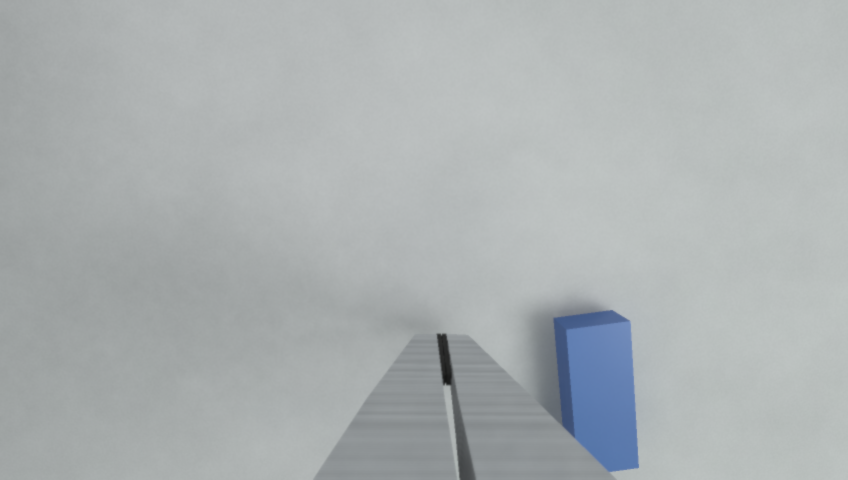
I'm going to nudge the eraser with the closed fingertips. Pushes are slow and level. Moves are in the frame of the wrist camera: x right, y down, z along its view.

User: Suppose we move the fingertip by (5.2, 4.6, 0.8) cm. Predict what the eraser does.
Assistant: It slides, and turns counterclockwise by about 25° (seen from above).

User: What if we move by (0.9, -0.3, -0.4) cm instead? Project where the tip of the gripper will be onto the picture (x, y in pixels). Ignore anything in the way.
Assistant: (470, 331)

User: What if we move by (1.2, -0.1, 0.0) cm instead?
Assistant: (478, 335)
